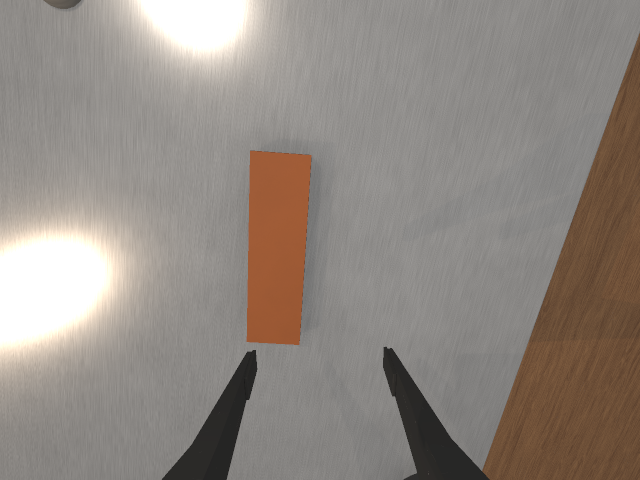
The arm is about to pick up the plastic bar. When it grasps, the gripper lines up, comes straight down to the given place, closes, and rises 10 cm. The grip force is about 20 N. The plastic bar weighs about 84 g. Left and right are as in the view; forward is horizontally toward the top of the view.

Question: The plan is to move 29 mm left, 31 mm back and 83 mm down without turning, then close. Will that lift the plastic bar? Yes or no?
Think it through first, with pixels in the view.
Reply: Open fingertips: [238, 330] and [322, 328]
Their height above the table: 11 mm
Way in: clear.
The fingers overlap it by 6 mm from their tips.
Width at the pads: 40 mm
Once gripped, the pads press on it head-on.
Weight: about 84 g
Center of mass: [277, 252], 61 mm horizontally from the middle of where it's gripped
The pads can hold that.
Answer: Yes

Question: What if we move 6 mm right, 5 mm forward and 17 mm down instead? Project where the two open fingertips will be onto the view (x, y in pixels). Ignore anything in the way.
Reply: [272, 333] and [388, 330]

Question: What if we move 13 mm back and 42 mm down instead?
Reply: [269, 337] and [369, 335]

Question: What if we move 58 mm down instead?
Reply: [271, 307] and [366, 305]

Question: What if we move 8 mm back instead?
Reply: [257, 372] and [382, 369]

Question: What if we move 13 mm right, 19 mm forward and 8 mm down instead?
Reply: [283, 316] and [407, 314]

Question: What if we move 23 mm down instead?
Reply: [263, 335] and [375, 332]

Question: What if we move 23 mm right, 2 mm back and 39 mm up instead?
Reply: [297, 421] and [458, 417]
